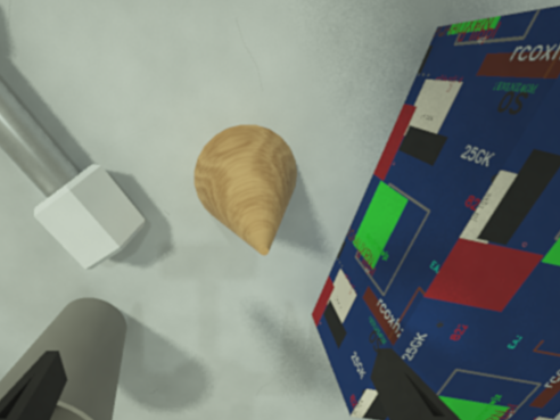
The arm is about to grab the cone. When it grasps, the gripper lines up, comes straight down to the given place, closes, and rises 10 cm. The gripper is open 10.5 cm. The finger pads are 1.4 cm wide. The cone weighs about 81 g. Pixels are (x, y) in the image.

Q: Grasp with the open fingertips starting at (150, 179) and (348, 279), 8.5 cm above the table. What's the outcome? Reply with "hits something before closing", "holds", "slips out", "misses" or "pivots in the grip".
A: holds
